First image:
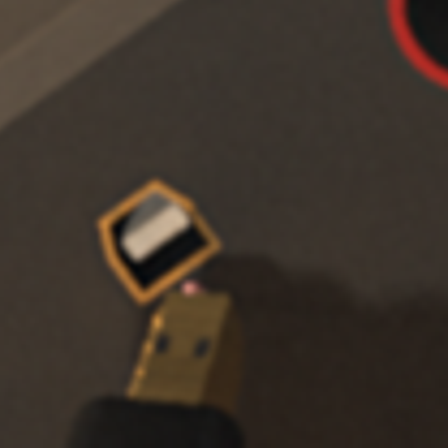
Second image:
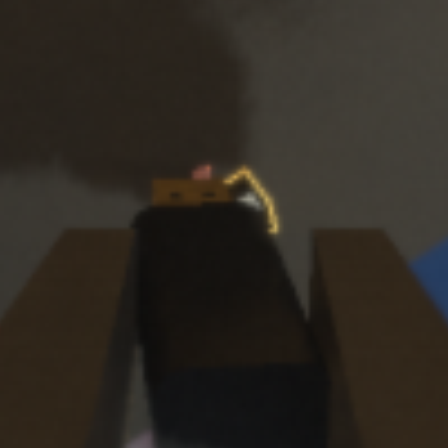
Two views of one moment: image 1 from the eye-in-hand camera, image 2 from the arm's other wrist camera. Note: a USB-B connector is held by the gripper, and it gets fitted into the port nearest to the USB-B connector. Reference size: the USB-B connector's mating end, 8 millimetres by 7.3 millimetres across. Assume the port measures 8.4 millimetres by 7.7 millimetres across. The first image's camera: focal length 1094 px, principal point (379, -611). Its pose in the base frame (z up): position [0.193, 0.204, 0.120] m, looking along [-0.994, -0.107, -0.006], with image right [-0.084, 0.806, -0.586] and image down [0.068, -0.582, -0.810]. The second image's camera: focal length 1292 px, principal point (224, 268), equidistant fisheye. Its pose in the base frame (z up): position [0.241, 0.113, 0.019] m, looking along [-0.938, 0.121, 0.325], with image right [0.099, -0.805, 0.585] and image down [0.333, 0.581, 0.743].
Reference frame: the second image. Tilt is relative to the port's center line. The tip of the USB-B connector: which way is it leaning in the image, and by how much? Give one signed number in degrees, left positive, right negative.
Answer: 6°

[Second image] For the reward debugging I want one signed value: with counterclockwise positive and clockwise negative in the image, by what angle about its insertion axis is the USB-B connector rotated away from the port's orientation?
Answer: -36°

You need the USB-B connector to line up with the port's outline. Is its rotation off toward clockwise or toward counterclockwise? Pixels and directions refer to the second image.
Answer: It's off toward clockwise.

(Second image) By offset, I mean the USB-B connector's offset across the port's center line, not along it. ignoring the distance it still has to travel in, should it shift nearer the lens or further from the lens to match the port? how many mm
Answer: further from the lens, 4 mm

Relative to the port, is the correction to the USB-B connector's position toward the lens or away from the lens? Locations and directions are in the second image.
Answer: Away from the lens

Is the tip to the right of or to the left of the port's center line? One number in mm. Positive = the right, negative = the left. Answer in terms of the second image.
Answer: -5

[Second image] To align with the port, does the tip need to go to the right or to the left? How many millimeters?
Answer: right, 5 mm
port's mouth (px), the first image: (154, 237)
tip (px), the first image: (199, 330)
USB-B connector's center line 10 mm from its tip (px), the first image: (167, 436)
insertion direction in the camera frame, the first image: [0.00, 0.00, 1.00]
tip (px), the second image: (187, 208)
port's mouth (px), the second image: (234, 217)
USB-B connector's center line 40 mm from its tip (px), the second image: (230, 371)
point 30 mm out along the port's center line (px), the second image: (240, 327)
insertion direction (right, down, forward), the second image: [-0.01, -0.39, 0.92]
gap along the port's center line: 6 mm
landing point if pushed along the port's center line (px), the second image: (188, 189)
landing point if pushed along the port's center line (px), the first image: (210, 274)

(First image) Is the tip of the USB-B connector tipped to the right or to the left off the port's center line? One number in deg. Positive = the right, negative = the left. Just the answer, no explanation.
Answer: 6
